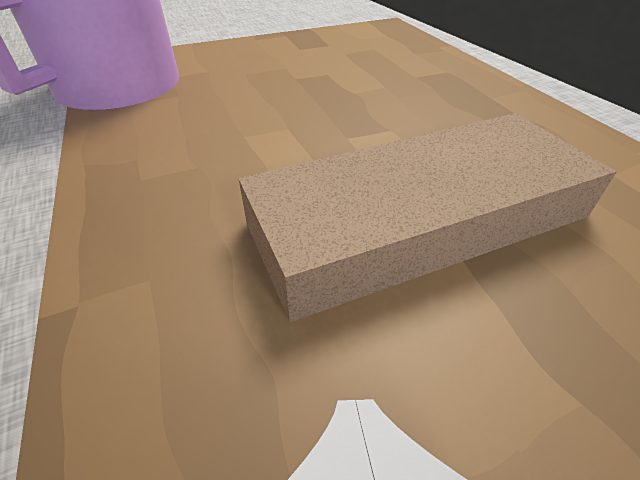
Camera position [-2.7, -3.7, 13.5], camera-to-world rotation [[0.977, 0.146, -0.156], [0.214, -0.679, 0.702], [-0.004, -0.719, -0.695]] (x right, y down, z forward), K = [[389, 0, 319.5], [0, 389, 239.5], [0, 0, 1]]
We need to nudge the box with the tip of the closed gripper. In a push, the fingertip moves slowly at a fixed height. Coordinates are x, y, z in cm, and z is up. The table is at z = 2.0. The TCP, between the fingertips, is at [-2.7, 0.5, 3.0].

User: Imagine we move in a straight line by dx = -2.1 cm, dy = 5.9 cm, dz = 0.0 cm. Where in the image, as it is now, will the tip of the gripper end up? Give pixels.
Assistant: [324, 250]

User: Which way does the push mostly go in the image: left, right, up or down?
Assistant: up

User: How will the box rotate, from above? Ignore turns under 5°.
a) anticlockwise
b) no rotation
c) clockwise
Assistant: c

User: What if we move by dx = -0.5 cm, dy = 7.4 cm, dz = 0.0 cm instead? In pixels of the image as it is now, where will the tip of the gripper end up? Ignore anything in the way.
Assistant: [371, 230]
